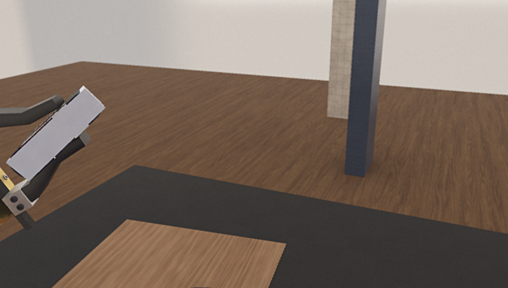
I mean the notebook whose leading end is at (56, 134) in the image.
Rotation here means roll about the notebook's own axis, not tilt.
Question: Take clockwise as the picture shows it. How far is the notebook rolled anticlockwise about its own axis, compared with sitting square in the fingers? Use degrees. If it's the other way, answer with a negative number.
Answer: +13.1
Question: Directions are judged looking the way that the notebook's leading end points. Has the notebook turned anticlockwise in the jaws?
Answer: no
